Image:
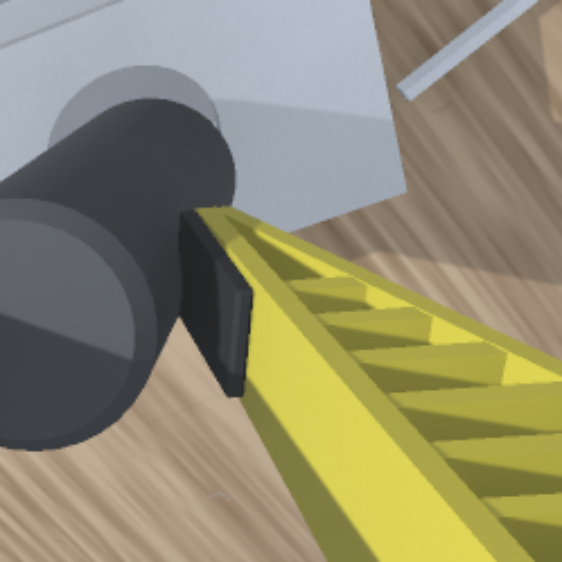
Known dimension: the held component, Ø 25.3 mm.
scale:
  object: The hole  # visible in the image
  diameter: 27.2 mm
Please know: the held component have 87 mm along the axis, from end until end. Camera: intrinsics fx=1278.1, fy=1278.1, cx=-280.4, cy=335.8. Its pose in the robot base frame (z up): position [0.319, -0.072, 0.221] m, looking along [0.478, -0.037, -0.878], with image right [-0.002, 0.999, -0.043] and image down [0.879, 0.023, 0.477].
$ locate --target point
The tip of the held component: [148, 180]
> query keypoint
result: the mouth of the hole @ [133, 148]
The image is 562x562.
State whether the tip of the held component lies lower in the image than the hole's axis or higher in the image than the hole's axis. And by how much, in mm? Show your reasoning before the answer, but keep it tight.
Tip at [148, 180], hole at [133, 148]
Gap along the axis ≈ 9.9 mm
Pushed straight in, it lands at [133, 157]
Its miss has a component of 8.9 px down in the image
Scale that way ≈ 6.01 px/mm
Offset = 8.9 / 6.01 = 1.5 mm
=> 1.5 mm lower
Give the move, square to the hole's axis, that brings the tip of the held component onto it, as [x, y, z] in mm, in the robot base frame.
[-1.5, -0.2, 0.0]
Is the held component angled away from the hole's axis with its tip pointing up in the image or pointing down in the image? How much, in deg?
10° down
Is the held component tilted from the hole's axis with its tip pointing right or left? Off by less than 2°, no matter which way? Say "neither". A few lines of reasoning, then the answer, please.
Tip at [148, 180]
50 mm back along its center line: [87, 250]
If it were straight, that would be at [254, 335]
The difference has a component of 167.7 px left
At about 8.49 px/mm, that's 167.7 / 8.49 = 19.8 mm
Its tail end leans asin(19.8 / 50) = 23° that way, so its tip points right
=> right
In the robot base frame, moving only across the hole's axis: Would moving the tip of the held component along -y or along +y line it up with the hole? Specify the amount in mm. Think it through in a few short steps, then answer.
Move right ≈ -0.2 mm, along [0.00, 1.00, 0.00]
Move down in the image ≈ -1.5 mm, along [1.00, 0.00, 0.00]
y: -0.2 × 1.0 + -1.5 × 0.0 = -0.2 mm
=> 0.2 mm -y
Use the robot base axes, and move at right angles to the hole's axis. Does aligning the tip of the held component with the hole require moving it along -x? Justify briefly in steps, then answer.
Move right ≈ -0.2 mm, along [0.00, 1.00, 0.00]
Move down in the image ≈ -1.5 mm, along [1.00, 0.00, 0.00]
x: -0.2 × 0.0 + -1.5 × 1.0 = -1.5 mm
=> yes
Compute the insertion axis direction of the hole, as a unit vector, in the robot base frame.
[0.00, 0.00, -1.00]
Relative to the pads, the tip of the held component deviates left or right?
right
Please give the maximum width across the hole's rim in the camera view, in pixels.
180
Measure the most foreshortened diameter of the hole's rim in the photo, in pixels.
154
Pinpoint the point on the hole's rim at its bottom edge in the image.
[120, 226]
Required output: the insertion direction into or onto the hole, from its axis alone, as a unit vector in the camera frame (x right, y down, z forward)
[0.04, -0.48, 0.88]
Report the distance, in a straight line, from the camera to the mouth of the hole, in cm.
21.6 cm
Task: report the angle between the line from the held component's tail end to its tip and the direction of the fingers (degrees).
25
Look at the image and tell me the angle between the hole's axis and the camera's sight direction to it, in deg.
25
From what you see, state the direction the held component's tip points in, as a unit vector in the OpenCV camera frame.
[0.43, -0.27, 0.86]
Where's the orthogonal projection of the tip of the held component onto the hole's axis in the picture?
[148, 171]
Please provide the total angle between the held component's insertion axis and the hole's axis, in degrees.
25
